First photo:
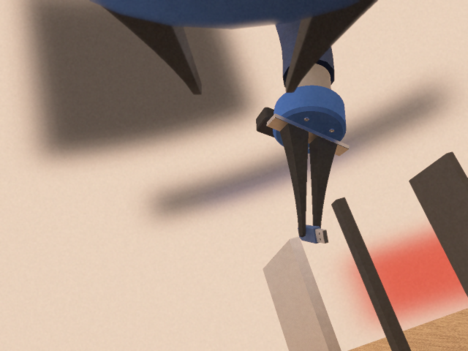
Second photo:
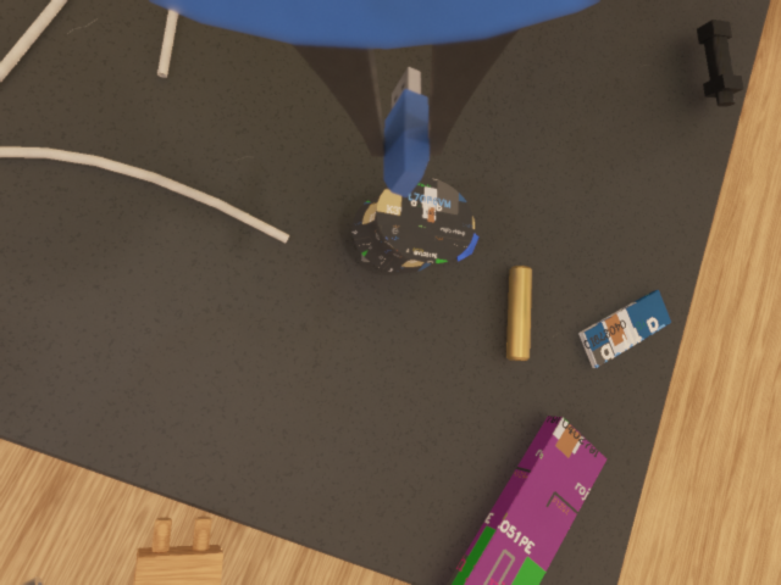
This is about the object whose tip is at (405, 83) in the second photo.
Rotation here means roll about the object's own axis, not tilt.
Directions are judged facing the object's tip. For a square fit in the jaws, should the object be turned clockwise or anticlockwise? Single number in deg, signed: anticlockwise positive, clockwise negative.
-28
